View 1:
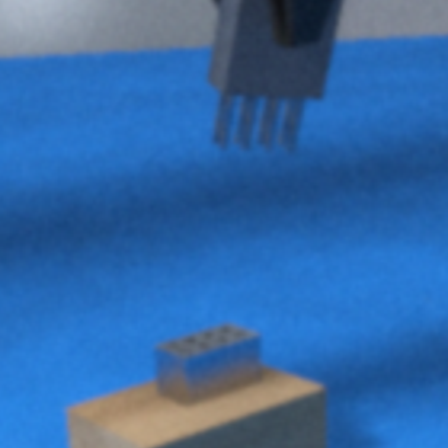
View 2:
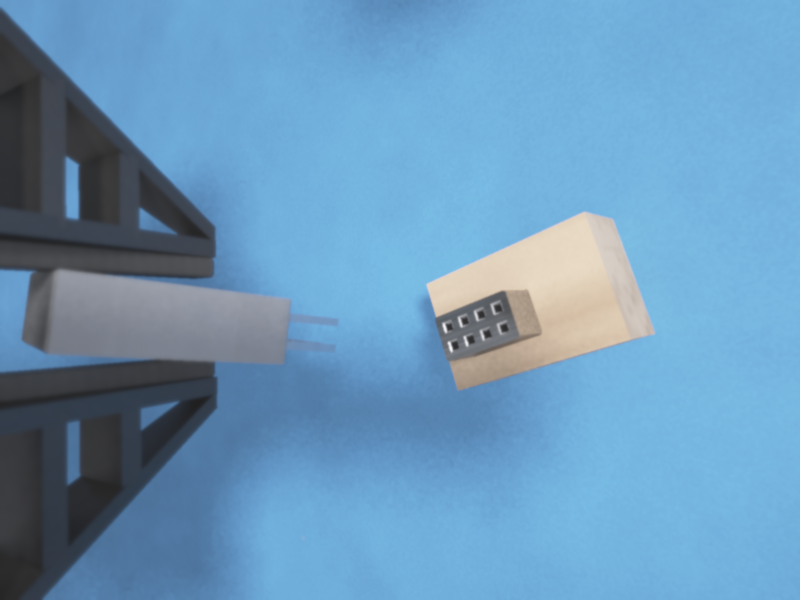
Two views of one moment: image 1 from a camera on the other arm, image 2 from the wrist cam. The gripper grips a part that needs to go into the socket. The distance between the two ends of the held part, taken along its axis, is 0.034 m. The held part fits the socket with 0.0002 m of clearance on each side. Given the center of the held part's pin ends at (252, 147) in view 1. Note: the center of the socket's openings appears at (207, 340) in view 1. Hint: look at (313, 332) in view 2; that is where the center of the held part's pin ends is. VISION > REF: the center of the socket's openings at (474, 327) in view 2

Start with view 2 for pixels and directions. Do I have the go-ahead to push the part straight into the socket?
Not yet. Tilt the part's back end 9° down in the image and 9° towards the camera, pivoting on its tip. Twist it 21° counterclockwise, as seen from its back end. Move the part 2 mm down in the image and 8 mm towards the camera. Then slide it straight in.

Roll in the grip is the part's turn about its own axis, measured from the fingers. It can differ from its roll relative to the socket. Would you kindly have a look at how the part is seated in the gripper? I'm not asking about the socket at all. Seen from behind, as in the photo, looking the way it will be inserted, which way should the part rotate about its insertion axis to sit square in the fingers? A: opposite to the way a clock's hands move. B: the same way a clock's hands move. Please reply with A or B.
A
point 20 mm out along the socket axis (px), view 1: (201, 216)
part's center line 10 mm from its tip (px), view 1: (265, 79)
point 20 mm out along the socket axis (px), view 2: (401, 335)
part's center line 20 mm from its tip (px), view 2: (170, 320)
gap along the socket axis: 30 mm
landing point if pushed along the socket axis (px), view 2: (435, 322)
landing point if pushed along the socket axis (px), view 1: (258, 333)

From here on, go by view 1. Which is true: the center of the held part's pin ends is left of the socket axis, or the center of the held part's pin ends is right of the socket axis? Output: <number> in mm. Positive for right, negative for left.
8

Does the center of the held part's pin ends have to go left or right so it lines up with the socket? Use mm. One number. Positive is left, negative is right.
8
